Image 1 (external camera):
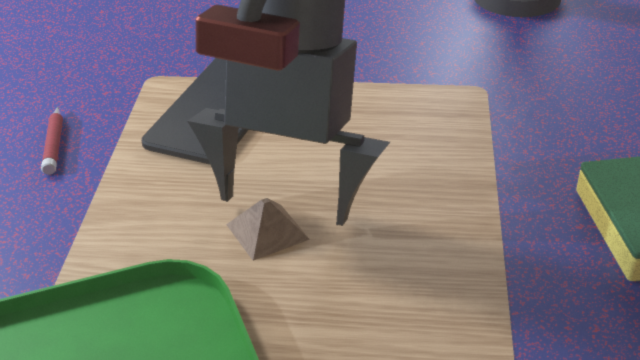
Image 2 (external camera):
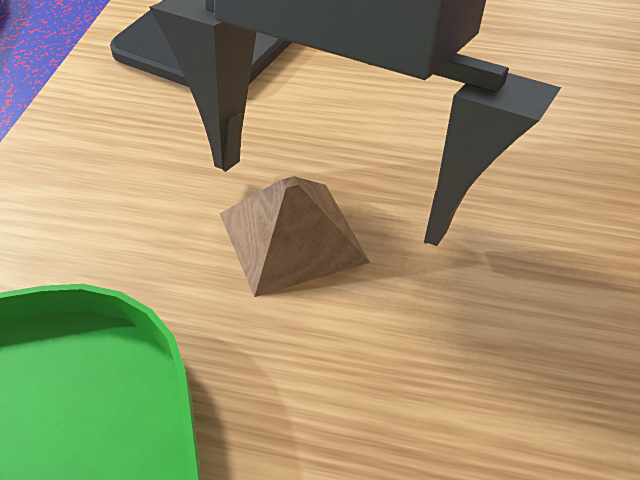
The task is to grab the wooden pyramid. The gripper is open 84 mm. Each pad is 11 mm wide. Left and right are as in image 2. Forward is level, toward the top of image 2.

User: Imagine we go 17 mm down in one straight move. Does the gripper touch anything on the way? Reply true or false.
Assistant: true
